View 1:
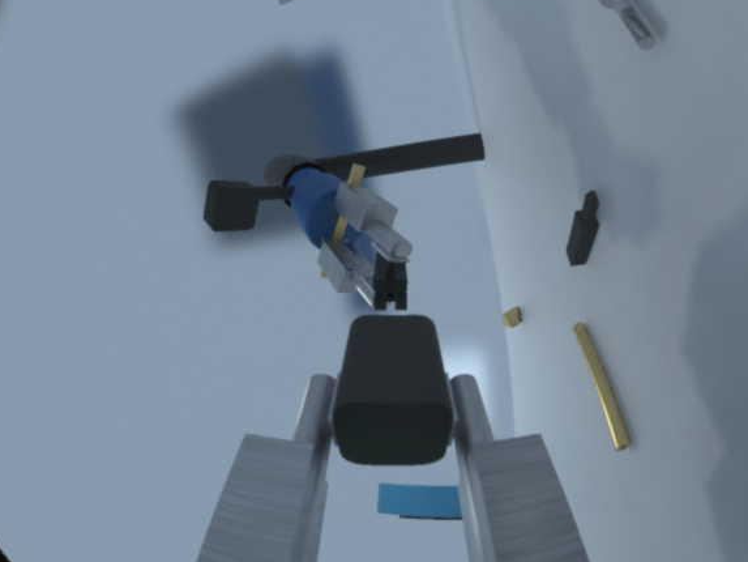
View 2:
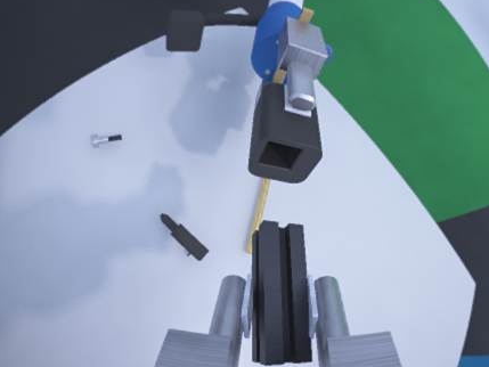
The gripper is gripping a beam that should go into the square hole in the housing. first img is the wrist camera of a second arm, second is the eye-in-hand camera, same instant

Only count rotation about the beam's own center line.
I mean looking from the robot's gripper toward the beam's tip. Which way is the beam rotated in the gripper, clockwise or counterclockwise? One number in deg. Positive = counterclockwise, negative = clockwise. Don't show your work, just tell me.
-20.3
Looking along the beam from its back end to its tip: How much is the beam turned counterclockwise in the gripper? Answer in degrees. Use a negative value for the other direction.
-20.3
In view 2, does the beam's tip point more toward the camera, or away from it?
Away
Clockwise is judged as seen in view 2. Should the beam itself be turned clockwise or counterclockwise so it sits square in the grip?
Counterclockwise
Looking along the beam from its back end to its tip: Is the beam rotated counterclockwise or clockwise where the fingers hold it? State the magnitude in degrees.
20.3 degrees clockwise
